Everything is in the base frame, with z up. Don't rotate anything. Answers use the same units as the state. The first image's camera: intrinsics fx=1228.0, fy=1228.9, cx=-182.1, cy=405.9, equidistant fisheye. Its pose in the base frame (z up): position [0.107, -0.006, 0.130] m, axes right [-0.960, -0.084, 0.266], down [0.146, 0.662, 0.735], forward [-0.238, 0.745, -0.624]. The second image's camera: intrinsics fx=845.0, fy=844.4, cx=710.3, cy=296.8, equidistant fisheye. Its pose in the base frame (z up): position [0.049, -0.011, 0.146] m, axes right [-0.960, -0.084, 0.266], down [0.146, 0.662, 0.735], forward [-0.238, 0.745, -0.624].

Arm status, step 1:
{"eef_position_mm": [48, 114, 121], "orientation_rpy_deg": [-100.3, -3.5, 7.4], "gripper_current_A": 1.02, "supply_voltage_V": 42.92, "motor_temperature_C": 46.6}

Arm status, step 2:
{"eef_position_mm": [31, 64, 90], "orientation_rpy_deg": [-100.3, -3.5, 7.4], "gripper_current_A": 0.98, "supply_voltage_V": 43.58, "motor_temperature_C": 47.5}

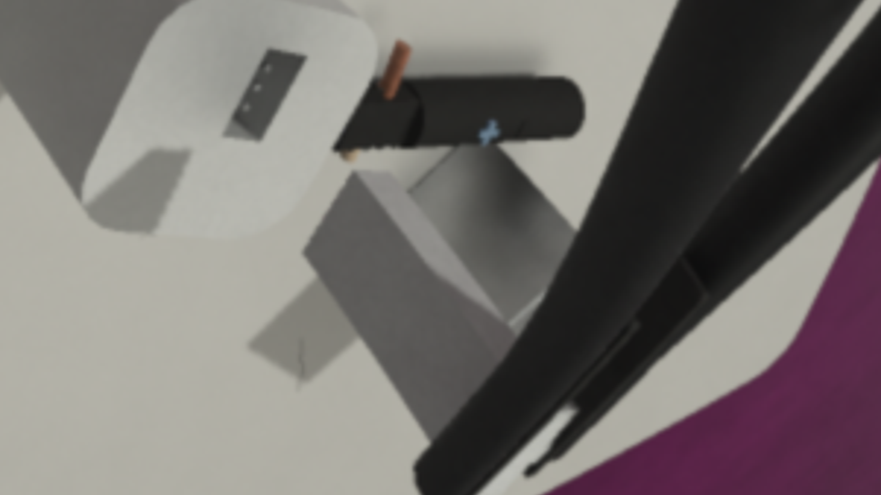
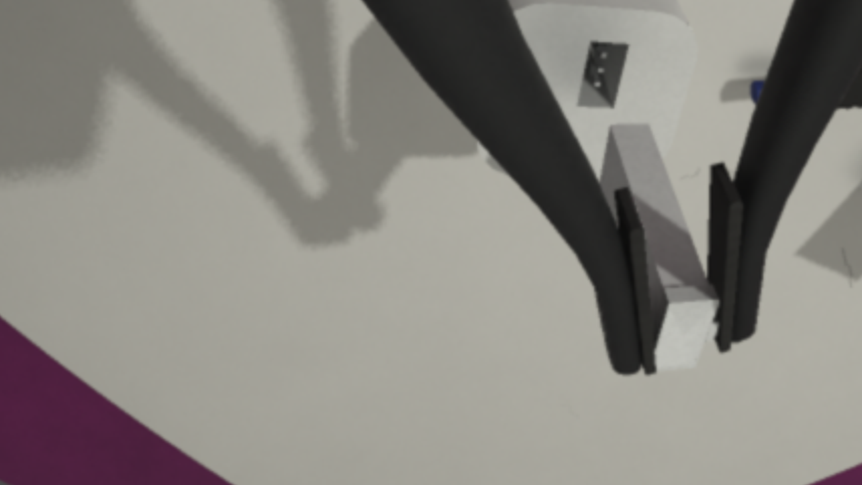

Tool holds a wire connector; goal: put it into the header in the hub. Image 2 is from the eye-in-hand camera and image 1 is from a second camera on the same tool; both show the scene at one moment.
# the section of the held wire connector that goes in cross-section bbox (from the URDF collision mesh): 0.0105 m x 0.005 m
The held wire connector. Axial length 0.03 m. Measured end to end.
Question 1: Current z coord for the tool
90
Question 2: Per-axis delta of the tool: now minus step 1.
[-17, -50, -31]
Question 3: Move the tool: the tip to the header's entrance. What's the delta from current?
[0, -1, -16]
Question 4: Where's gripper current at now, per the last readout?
0.98 A
